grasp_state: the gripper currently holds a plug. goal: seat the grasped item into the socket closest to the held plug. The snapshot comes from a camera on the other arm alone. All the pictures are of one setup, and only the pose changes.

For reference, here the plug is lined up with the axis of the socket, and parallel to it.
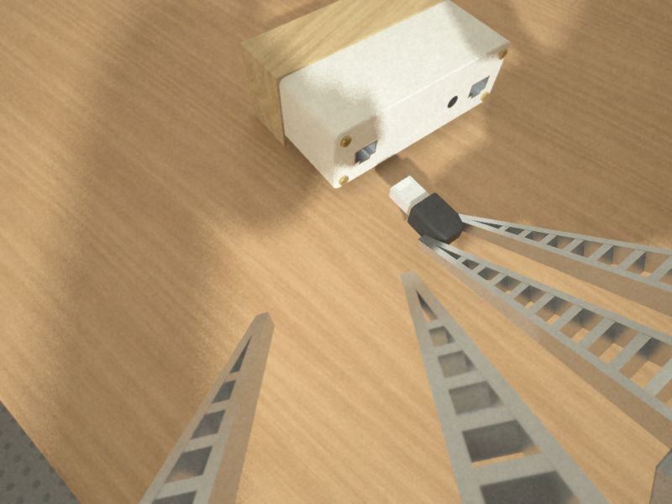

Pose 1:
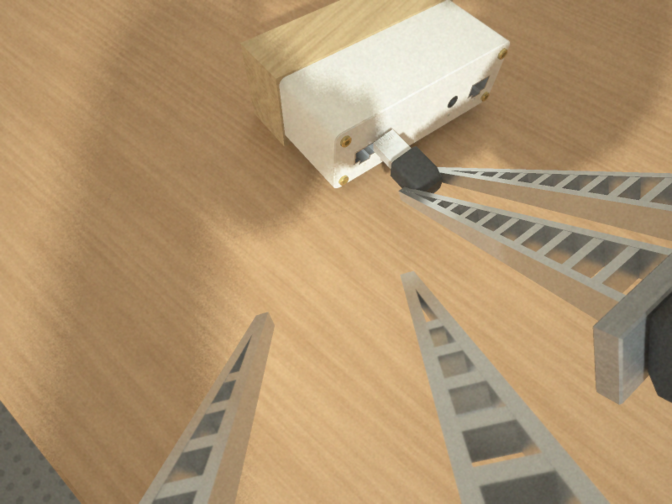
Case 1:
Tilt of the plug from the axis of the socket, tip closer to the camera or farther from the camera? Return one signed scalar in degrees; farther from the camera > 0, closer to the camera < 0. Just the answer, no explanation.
-3

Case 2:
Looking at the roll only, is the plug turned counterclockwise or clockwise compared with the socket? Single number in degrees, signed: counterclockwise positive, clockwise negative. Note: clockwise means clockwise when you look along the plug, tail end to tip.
10

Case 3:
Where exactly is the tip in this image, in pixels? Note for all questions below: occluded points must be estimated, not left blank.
(382, 139)

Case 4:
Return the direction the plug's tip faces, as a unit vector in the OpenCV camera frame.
[-0.60, -0.74, 0.31]

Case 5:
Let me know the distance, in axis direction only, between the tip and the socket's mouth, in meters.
0.002 m

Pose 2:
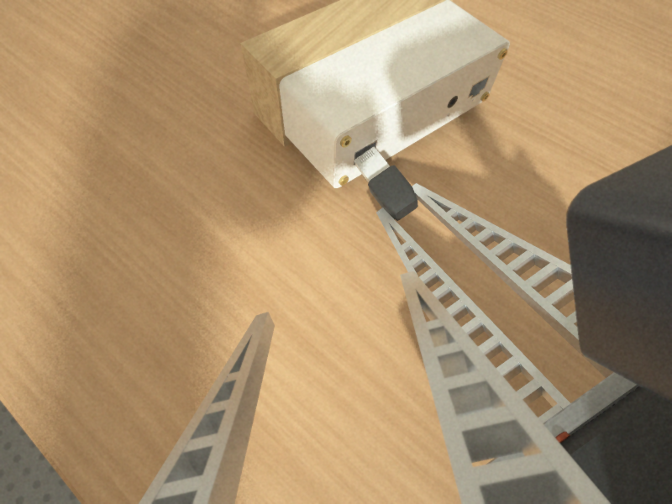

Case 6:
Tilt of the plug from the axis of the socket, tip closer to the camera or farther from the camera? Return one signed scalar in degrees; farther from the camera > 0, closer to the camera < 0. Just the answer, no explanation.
0

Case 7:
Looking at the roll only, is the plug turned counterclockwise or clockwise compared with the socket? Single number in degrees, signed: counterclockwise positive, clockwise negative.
18

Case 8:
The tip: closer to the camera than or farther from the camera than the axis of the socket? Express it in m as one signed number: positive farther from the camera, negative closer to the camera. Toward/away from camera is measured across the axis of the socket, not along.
0.000

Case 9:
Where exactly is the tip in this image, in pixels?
(364, 156)

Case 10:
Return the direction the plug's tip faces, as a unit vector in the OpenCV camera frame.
[-0.52, -0.78, 0.35]

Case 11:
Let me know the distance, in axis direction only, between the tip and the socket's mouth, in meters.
0.001 m

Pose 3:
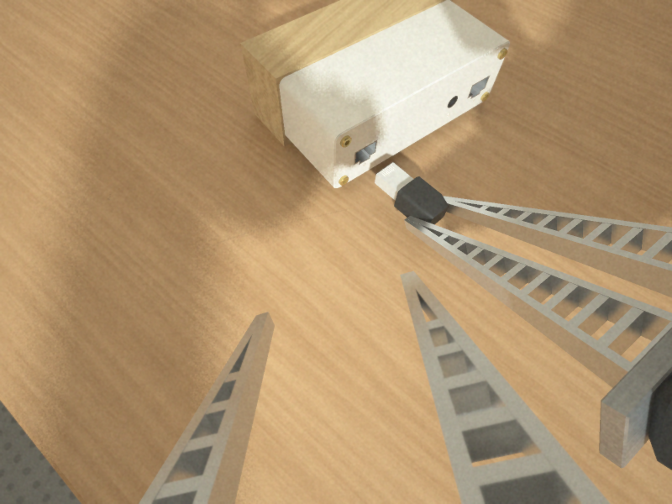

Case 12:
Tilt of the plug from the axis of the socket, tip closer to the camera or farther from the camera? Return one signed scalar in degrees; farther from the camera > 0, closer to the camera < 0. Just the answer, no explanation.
-3

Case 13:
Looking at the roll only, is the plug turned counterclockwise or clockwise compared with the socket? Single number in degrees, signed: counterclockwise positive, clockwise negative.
-3

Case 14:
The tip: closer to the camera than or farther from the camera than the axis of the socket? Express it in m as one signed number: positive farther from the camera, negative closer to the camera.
0.005

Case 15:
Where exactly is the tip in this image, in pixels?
(383, 172)

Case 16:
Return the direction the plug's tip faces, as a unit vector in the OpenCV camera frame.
[-0.67, -0.65, 0.34]

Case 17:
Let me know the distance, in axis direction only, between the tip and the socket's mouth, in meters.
0.012 m

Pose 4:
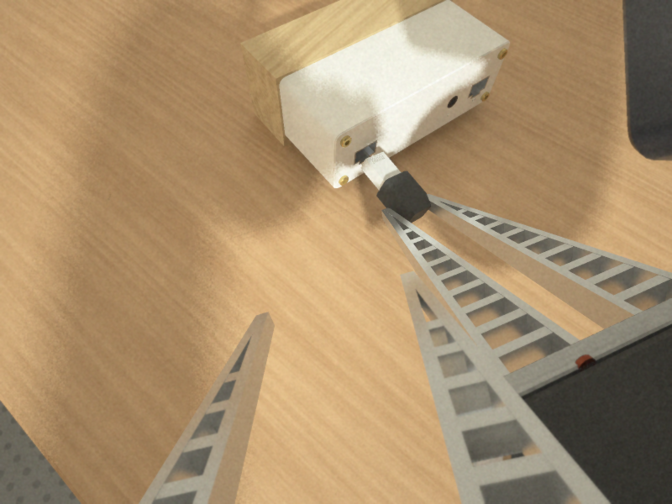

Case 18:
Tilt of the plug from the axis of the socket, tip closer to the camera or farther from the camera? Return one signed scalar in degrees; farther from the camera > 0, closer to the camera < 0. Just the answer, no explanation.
-7

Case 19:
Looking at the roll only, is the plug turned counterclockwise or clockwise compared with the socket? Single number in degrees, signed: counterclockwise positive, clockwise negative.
-14

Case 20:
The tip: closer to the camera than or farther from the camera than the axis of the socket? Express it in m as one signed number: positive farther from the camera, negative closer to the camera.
-0.003

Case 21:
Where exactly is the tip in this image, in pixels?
(371, 159)

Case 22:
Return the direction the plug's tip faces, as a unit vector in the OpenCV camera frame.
[-0.58, -0.77, 0.24]

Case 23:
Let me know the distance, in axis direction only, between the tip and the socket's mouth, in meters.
0.007 m
